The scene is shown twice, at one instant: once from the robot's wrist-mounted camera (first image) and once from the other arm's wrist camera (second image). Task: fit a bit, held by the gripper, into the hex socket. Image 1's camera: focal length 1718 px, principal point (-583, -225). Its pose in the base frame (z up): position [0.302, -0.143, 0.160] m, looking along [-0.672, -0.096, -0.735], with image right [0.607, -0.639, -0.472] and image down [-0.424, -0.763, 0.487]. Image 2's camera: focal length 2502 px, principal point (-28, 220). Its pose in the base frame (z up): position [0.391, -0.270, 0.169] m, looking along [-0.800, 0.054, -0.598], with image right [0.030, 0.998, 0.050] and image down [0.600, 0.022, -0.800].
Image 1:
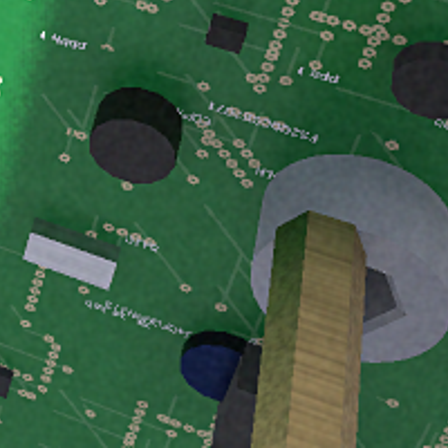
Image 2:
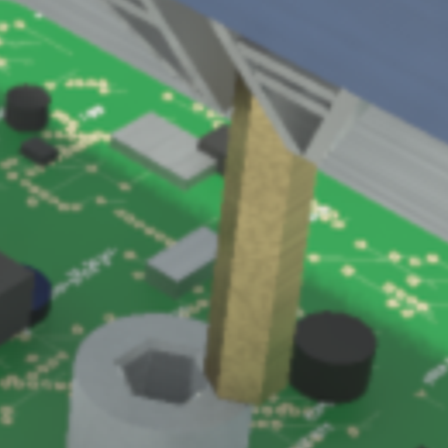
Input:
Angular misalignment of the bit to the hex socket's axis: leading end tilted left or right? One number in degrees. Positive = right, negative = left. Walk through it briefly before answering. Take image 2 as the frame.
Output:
Leading end at (243, 382)
20 mm back along its center line: (268, 189)
If it were straight, that would be at (273, 187)
The difference has a component of 4.8 px left
At about 12.88 px/mm, that's 4.8 / 12.88 = 0.4 mm
Its tail end leans asin(0.4 / 20) = 1° that way, so its leading end points right
Answer: +1
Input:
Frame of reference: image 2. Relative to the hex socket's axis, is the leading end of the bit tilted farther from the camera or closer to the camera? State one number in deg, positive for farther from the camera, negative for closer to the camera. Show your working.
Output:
If it were straight, the bit would be seen about 50° from end-on
It's seen about 49° from end-on
Its tail end leans 50 - 49 = 1° closer to the camera, so its leading end points farther from the camera
Answer: +1
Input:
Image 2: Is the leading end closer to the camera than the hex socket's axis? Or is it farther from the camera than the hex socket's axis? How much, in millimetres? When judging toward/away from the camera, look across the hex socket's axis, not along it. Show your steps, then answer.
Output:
Image 2: leading end at (243, 382), hex socket at (165, 371)
Image 1: leading end at (321, 238), hex socket at (348, 295)
Let g be the gap along the axis, d the offset away from image 2's camera, and s the offset to the right in image 2
s ≈ 6.5 mm
In image 2 it looks -0.1 mm out along the axis: 0.77 g + 0.64 d - 0.01 s = -0.1
In image 1 it looks -2.4 mm across the axis (right is positive): -0.91 d - 0.41 s = -2.4
Solving: g = 0.2 mm, d = -0.3 mm
Answer: 0.3 mm closer
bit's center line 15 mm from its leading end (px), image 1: (309, 371)
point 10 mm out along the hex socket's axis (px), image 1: (339, 382)
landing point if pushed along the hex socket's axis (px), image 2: (243, 384)
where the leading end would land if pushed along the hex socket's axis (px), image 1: (321, 236)
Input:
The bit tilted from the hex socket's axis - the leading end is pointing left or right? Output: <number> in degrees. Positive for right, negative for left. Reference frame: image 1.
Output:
-1
